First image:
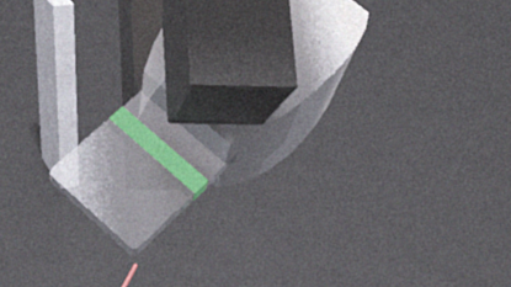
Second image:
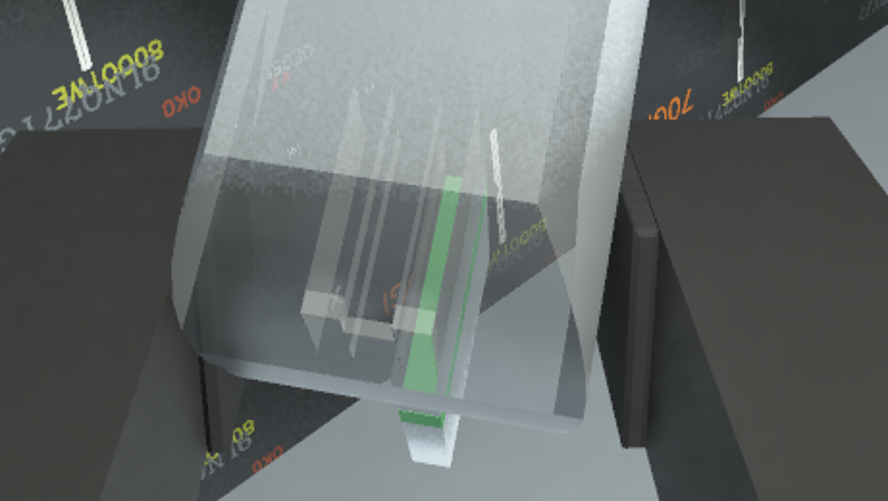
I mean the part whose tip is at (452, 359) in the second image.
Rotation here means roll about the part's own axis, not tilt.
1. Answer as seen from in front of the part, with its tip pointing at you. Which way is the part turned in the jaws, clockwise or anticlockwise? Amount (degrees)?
Anticlockwise, 11.7°
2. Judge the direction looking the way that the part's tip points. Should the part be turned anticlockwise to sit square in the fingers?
Yes
